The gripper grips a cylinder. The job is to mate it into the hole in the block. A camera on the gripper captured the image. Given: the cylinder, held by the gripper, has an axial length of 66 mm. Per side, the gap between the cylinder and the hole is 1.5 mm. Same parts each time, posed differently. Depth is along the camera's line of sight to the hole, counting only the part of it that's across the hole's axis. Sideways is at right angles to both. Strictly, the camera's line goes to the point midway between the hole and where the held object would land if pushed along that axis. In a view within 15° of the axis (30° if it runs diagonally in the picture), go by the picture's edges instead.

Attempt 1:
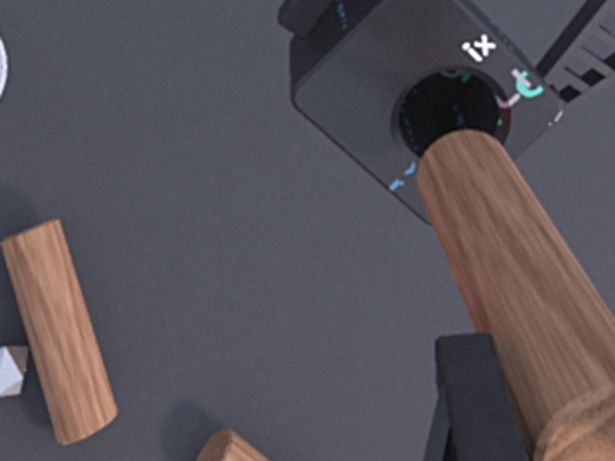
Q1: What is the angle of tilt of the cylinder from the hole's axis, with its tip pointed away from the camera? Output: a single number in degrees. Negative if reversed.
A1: -1.2

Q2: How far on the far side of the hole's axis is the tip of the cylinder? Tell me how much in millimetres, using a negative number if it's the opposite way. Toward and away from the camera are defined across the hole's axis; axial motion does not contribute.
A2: 5.3
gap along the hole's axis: 10.0 mm

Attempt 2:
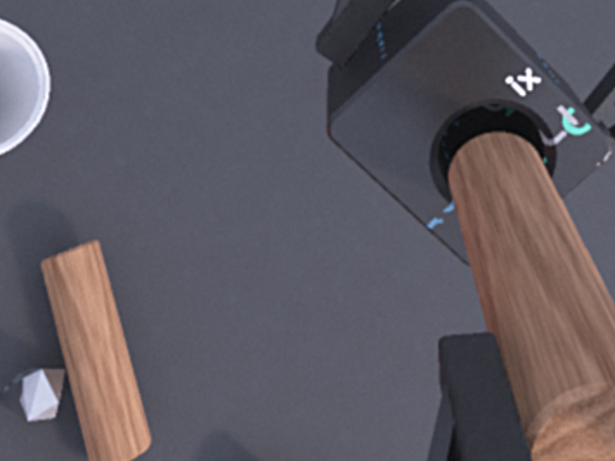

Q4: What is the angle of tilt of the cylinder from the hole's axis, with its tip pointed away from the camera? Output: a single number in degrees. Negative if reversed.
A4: -0.5

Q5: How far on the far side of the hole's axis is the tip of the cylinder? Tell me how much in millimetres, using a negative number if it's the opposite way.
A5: 2.5
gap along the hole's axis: 1.2 mm

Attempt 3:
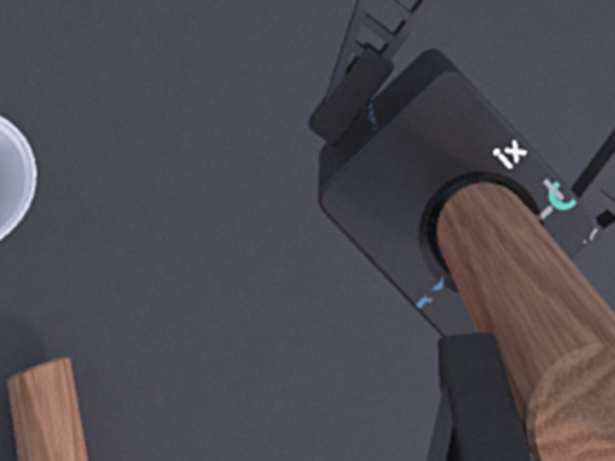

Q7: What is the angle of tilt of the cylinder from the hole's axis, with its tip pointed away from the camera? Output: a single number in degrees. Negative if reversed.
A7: 1.1

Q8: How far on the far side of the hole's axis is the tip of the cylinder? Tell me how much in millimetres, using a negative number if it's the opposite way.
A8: -1.8
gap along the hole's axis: 2.2 mm

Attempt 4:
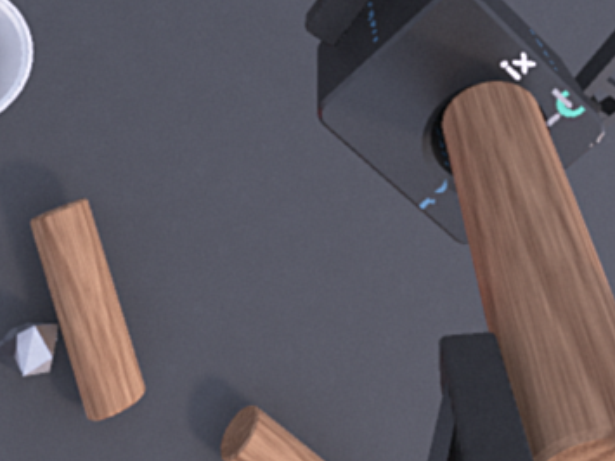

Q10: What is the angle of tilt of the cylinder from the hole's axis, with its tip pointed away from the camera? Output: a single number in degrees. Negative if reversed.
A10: -10.1

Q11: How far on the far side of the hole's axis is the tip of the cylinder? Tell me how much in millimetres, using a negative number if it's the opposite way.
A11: -5.8
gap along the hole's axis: 1.7 mm

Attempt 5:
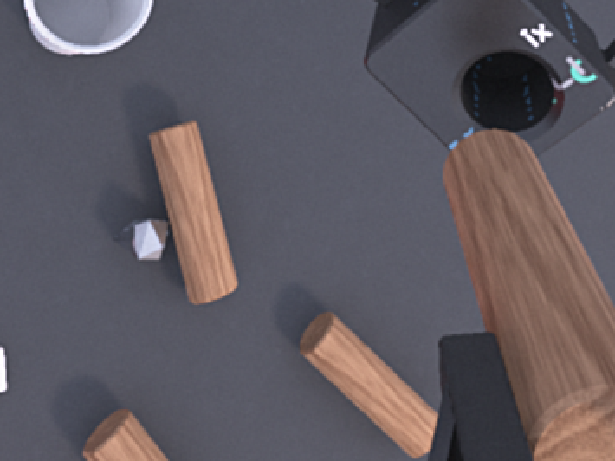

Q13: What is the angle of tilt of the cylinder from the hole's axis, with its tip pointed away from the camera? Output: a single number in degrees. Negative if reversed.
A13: 5.6
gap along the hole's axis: 27.5 mm

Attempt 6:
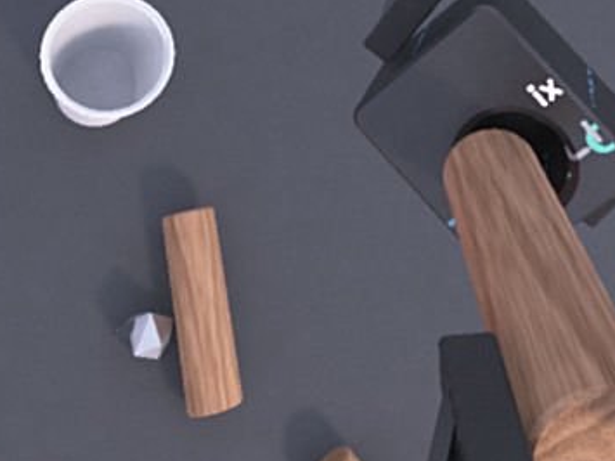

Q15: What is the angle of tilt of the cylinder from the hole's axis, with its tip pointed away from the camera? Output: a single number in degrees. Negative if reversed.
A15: -0.9

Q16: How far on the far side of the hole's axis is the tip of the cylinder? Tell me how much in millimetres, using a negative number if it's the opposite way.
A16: 0.6
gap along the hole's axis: 2.6 mm

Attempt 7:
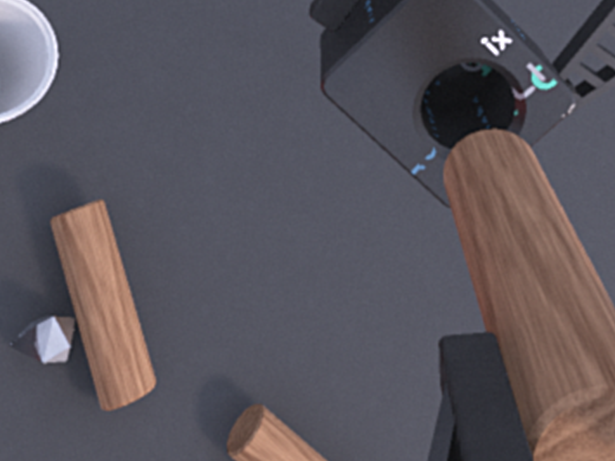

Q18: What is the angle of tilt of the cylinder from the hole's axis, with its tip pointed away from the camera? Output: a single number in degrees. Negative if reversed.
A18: 0.0

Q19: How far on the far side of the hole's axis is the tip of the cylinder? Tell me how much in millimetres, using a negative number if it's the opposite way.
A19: 2.5
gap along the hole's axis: 20.9 mm

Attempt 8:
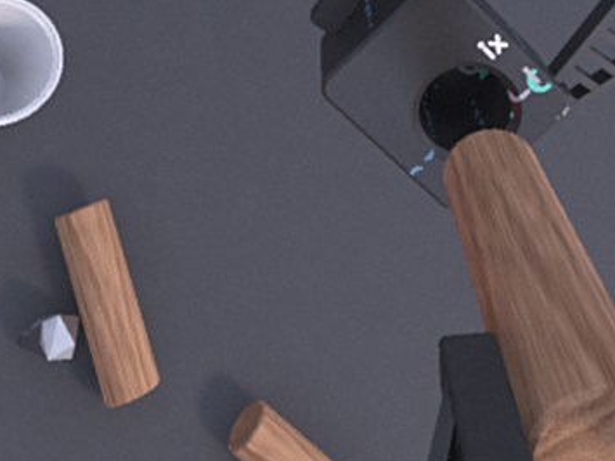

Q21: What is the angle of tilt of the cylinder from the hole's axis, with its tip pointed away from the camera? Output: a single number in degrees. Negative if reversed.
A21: 0.0

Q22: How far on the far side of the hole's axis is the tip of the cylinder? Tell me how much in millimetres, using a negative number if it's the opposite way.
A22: 0.0
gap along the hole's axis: 25.0 mm
